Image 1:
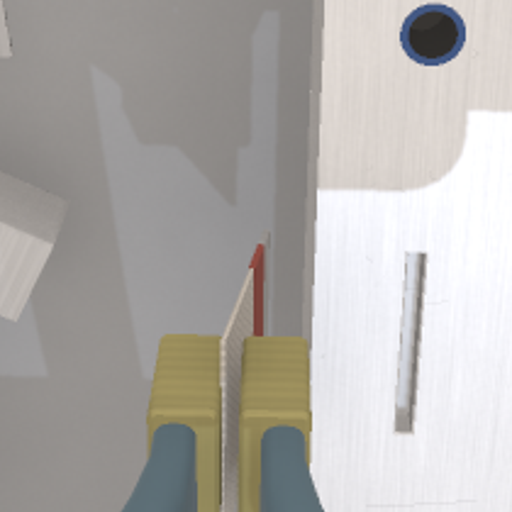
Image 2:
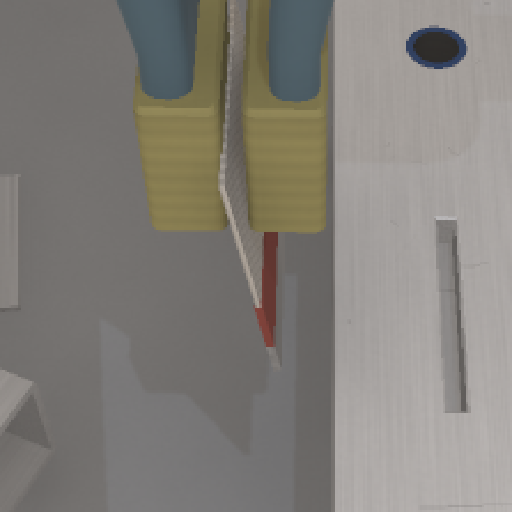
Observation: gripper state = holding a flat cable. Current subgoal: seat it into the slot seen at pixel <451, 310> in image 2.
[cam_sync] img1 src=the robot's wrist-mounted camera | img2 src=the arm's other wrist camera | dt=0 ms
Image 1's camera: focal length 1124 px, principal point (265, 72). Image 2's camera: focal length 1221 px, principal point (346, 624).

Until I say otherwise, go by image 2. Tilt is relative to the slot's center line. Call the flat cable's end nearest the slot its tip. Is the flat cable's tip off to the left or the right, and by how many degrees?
The right, 10°

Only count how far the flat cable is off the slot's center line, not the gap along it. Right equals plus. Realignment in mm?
19.4 mm

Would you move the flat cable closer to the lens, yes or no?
Yes
